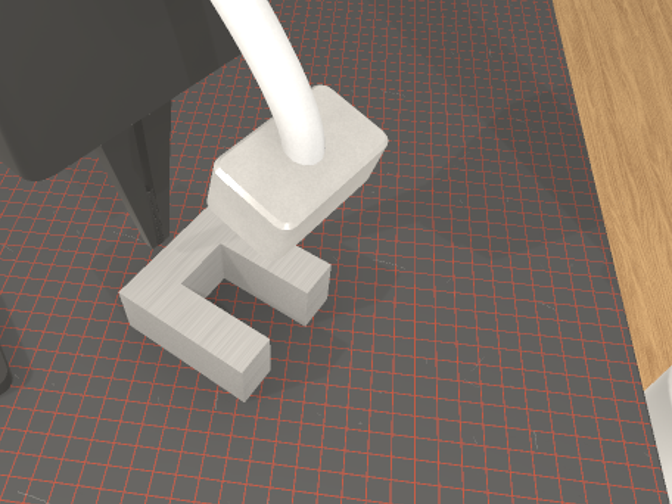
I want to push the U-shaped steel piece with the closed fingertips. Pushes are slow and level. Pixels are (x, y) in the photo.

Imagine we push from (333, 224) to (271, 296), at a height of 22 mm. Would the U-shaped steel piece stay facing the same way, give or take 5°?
No.
